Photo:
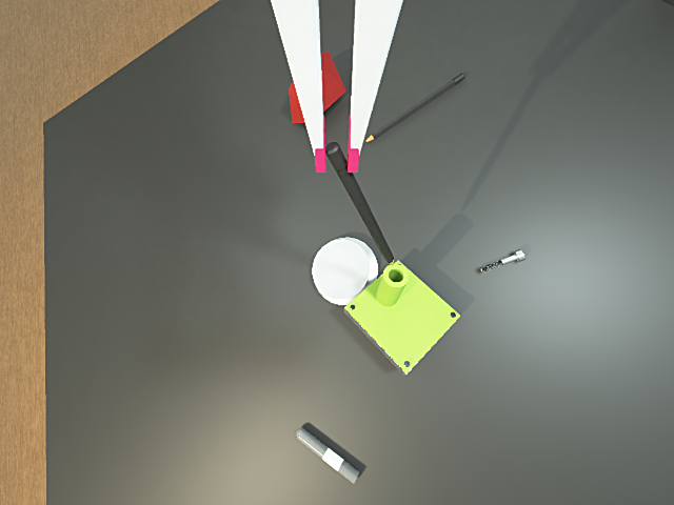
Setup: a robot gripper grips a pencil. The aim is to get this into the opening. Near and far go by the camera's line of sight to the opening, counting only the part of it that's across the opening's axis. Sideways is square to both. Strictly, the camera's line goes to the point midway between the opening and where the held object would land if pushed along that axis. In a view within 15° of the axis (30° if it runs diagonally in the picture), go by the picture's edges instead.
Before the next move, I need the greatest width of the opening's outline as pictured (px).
16 px

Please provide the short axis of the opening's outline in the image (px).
14 px

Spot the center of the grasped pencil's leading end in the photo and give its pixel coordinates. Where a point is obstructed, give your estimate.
(392, 265)

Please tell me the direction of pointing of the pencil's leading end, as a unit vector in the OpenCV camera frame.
[0.37, 0.46, 0.81]

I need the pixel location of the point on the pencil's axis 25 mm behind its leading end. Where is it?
(386, 252)

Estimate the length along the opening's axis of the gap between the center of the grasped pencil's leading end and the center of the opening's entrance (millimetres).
2.5 mm

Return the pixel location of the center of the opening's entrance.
(396, 275)

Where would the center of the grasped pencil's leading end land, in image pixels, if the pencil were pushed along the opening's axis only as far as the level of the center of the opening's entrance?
(392, 266)

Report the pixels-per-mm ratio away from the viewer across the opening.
1.0

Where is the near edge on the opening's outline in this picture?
(393, 282)

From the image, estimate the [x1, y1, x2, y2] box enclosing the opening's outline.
[388, 268, 403, 282]

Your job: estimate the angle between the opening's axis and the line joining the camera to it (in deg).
26.5°

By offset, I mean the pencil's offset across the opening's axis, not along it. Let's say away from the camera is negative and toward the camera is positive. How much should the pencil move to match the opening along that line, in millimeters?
+6.6 mm

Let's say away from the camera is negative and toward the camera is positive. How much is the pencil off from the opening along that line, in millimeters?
-6.6 mm

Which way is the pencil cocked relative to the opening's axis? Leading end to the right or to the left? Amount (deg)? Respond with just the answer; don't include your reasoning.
Right, 20.2°

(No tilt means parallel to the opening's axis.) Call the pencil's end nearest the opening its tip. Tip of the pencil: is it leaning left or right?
Right.
